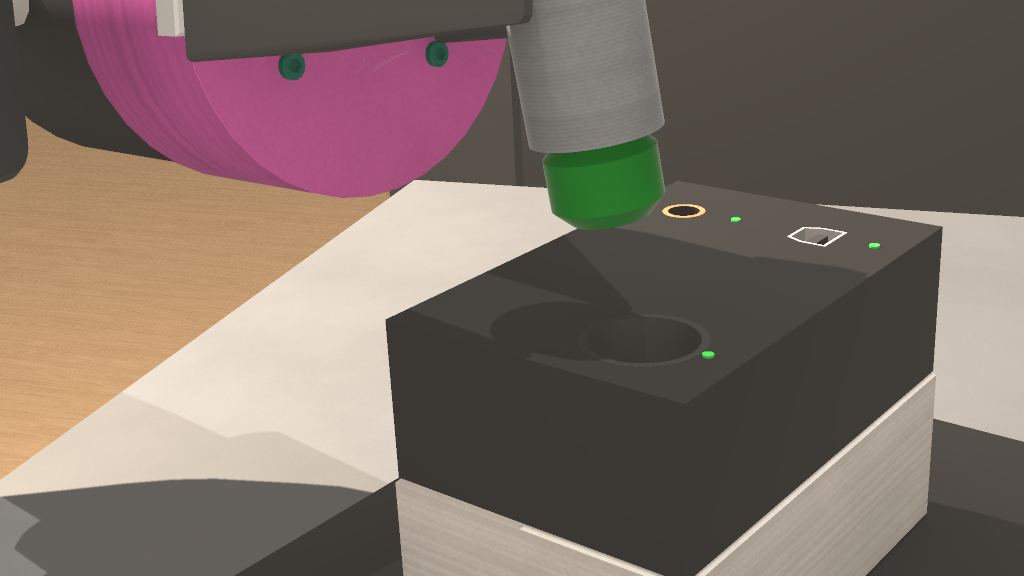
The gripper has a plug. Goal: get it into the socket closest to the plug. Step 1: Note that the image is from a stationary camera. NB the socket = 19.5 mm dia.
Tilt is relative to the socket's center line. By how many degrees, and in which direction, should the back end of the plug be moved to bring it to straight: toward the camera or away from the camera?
3°, toward the camera
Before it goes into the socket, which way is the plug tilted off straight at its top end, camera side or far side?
Far side
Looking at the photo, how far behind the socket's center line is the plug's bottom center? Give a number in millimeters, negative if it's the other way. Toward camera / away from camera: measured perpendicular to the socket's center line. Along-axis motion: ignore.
0.5
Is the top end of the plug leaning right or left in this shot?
Left.
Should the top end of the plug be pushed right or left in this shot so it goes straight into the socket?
Right.
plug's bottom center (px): [611, 216]
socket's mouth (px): [643, 339]
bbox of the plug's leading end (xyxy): [571, 204, 650, 229]
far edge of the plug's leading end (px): [611, 206]
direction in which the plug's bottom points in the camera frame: [0.19, 0.93, 0.30]
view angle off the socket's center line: 67°
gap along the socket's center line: 21.6 mm
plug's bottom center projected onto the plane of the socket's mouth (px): [613, 338]
